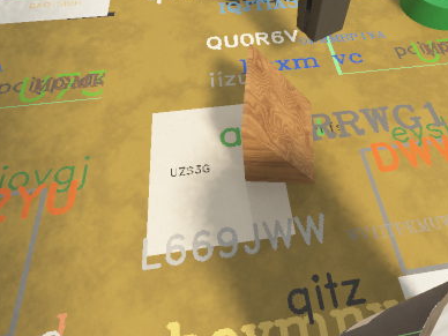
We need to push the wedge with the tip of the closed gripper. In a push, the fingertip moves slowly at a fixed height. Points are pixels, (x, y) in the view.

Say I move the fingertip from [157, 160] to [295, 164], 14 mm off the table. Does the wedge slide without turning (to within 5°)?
No.

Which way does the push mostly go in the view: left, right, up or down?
right
